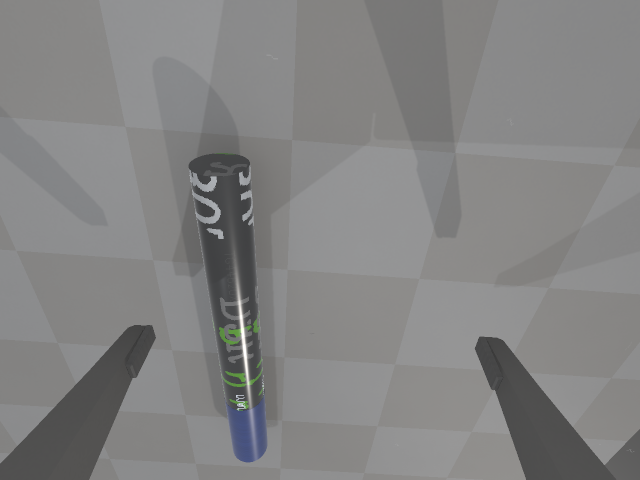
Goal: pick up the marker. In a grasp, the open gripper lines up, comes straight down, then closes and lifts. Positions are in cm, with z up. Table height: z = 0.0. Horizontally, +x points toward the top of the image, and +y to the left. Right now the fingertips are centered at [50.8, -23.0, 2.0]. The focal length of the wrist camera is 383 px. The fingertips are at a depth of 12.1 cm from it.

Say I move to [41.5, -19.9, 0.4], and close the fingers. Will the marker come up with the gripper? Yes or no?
No

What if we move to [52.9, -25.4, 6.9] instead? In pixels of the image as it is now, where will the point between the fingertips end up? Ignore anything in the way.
[437, 469]

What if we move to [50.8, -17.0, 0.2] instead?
[147, 295]

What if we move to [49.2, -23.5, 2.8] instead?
[330, 389]

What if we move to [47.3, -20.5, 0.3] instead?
[254, 365]
